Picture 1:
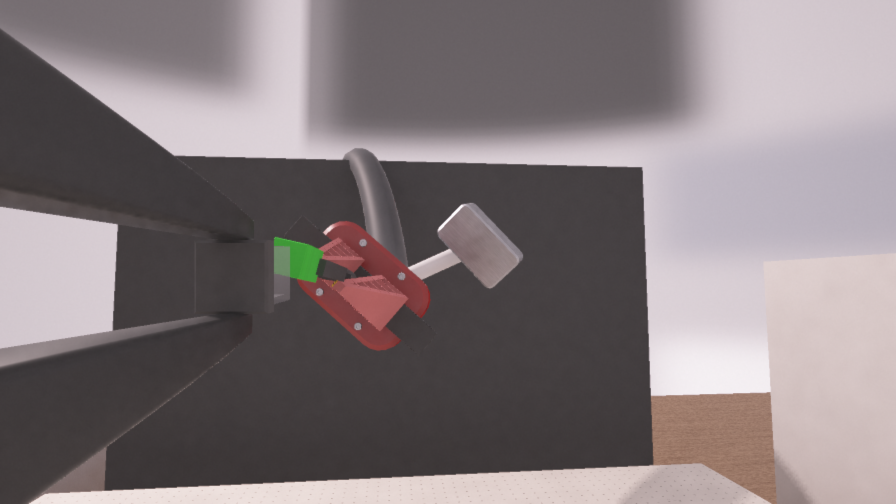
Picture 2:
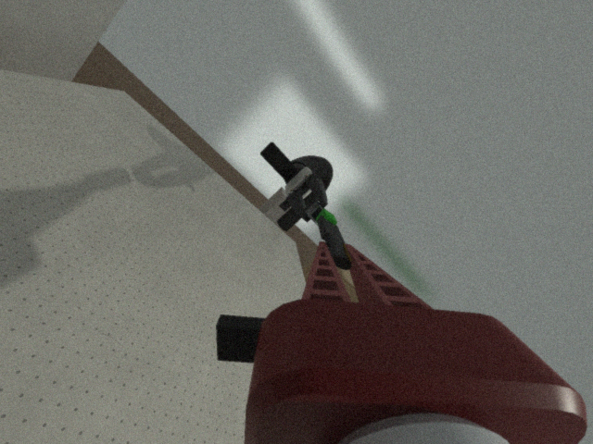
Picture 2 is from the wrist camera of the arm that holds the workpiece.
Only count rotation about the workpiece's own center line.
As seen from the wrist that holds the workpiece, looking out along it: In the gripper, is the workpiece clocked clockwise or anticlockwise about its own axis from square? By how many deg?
Clockwise, 28°
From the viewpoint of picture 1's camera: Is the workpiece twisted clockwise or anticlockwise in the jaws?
Anticlockwise
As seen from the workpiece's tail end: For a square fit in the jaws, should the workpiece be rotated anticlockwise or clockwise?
Anticlockwise
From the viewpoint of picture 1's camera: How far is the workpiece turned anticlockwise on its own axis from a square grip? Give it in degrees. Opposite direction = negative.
28
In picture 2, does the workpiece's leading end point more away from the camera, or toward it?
Away
